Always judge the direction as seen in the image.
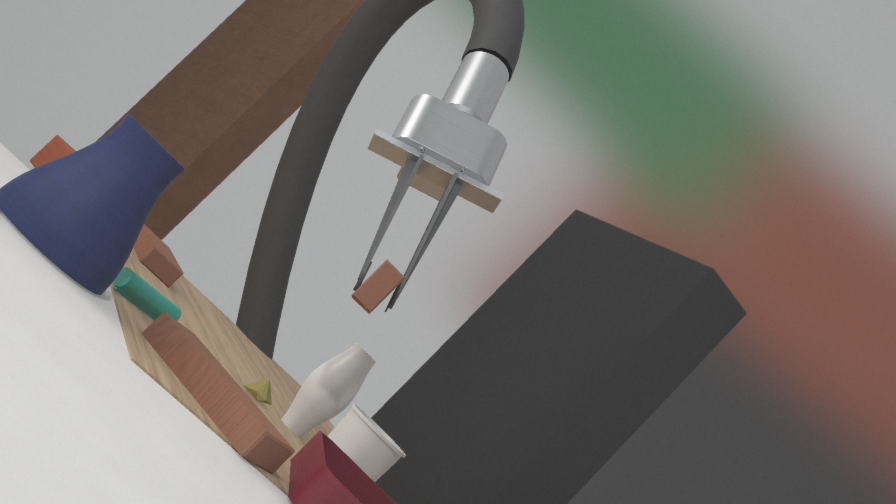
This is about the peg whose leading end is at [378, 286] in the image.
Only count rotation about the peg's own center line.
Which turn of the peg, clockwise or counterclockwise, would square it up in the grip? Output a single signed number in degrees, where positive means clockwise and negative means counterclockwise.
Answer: -18.1

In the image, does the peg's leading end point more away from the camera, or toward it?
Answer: toward

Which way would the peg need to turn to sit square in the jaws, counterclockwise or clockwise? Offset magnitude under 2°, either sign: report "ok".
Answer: counterclockwise
